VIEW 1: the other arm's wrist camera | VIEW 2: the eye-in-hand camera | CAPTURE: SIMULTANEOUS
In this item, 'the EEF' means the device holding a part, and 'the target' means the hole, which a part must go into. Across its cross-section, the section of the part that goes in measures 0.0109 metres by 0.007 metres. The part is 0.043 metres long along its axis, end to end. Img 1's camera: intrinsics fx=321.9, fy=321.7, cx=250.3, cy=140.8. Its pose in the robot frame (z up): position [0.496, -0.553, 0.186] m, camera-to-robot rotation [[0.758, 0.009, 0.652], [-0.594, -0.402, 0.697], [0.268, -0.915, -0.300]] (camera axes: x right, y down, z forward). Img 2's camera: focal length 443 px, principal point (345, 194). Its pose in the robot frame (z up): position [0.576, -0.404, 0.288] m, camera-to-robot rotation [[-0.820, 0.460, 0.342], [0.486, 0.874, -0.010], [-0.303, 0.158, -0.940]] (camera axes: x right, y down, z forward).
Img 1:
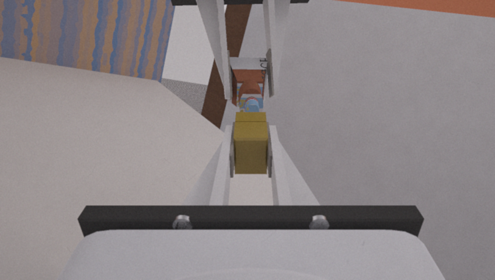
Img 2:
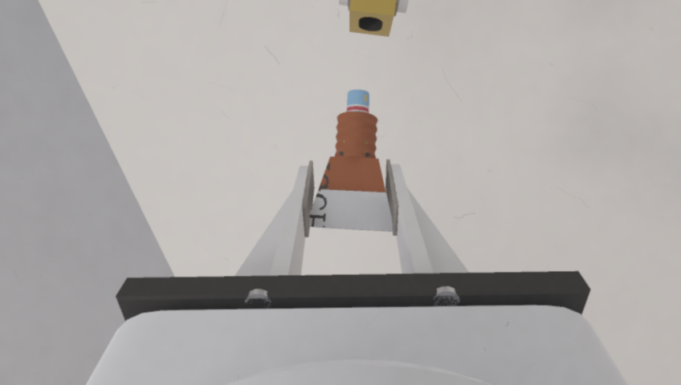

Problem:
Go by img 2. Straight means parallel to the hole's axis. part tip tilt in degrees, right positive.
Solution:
-4.2

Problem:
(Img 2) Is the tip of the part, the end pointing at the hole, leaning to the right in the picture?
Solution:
No

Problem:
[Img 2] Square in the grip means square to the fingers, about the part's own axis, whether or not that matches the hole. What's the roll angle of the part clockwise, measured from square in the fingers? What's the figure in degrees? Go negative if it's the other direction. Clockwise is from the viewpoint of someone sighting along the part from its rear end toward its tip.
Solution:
-2.2

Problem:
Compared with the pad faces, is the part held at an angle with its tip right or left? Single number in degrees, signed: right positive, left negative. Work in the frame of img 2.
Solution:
4.1

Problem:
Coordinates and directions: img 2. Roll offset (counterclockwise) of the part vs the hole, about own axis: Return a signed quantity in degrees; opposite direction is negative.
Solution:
2.6

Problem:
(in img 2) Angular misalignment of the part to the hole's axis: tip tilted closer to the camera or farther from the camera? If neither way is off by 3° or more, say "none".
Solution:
farther

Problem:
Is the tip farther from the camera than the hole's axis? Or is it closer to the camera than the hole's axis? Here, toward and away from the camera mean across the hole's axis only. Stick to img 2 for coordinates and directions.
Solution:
farther

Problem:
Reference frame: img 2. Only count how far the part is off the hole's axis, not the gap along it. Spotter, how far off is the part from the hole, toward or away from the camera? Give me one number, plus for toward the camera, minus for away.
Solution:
-2.2 mm
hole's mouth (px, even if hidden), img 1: (250, 129)
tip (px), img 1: (252, 113)
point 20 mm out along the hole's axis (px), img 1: (250, 110)
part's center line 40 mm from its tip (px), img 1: (247, 81)
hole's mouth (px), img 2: (370, 24)
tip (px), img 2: (358, 94)
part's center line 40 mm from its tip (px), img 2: (351, 220)
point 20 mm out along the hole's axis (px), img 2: (362, 87)
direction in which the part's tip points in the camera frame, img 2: [0.06, -0.99, 0.09]
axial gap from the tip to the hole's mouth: 21.8 mm
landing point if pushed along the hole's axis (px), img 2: (367, 26)
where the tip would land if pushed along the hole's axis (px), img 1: (252, 133)

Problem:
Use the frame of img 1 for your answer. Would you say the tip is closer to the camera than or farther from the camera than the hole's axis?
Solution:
farther

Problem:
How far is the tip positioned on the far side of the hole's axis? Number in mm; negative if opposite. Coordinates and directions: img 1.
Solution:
2.2
